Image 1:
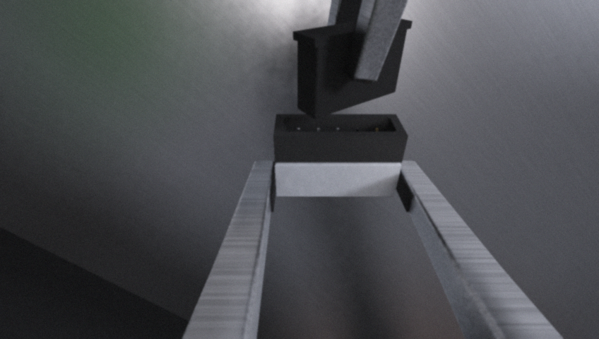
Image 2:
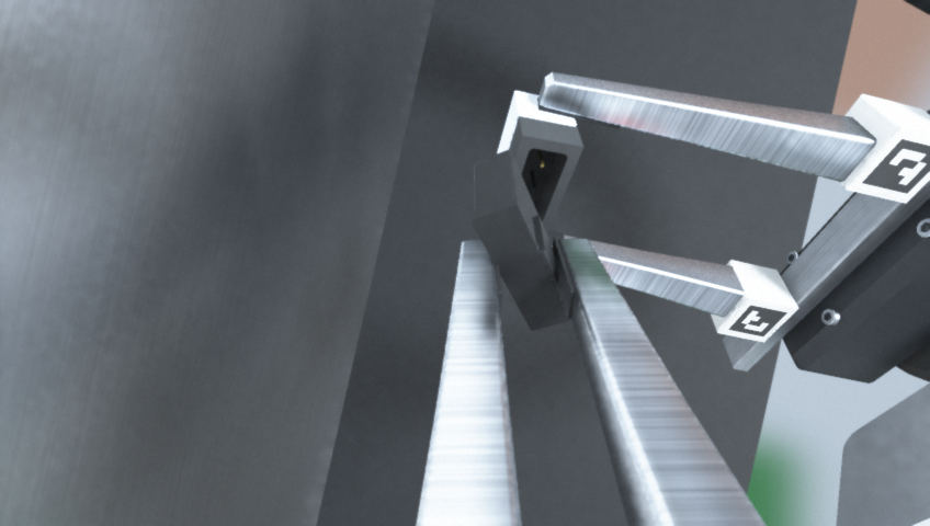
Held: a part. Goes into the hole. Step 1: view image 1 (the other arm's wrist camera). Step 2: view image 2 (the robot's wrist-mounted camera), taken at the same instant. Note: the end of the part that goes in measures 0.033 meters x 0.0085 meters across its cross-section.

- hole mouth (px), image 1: [338, 124]
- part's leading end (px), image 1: [348, 100]
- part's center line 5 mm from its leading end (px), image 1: [350, 84]
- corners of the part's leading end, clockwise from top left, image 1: [296, 108], [376, 84], [396, 92], [314, 119]
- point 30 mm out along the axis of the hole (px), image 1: [347, 15]
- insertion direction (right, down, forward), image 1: [0.00, 0.81, 0.59]
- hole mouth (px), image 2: [528, 210]
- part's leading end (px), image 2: [517, 212]
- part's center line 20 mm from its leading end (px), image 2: [524, 272]
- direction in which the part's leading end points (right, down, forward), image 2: [0.00, -0.69, 0.73]
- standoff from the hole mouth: 6 mm
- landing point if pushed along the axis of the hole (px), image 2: [515, 197]
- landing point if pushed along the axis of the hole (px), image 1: [347, 118]
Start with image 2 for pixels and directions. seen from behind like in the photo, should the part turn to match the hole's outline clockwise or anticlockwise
clockwise
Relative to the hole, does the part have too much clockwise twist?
No.
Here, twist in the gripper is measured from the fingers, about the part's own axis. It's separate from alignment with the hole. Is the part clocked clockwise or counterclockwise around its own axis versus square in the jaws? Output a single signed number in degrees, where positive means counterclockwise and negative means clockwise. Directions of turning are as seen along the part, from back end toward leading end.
22.8
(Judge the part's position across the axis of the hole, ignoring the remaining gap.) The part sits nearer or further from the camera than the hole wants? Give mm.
Nearer, 5 mm.
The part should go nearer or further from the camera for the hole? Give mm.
Further, 5 mm.
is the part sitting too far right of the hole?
no
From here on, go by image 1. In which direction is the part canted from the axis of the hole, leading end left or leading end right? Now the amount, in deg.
0.0 degrees
